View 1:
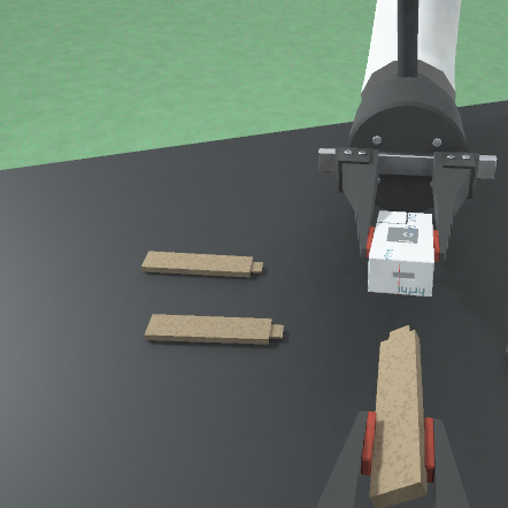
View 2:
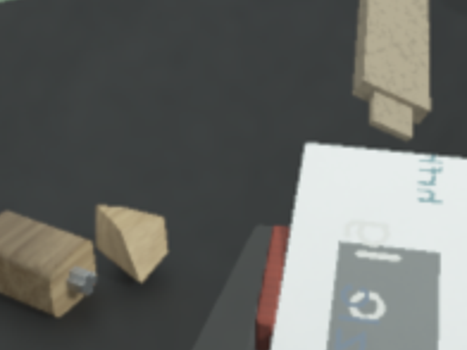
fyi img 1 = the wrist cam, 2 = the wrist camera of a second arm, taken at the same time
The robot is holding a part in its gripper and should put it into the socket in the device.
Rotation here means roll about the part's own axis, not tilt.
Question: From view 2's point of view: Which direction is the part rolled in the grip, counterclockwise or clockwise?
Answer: clockwise
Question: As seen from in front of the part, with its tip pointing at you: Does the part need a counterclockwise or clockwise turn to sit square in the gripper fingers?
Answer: counterclockwise
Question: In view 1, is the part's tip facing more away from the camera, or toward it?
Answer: away
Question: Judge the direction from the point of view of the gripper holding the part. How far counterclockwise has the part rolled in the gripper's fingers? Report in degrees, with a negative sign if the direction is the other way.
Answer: 27.4
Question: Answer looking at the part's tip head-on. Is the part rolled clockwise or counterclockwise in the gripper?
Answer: clockwise
